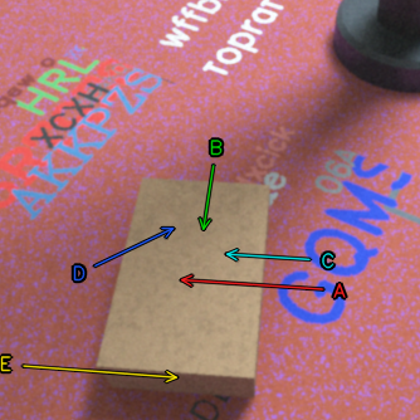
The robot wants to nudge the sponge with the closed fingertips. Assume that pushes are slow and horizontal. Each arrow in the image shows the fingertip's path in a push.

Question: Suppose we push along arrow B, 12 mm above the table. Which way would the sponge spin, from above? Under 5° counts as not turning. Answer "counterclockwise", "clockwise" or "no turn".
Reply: no turn
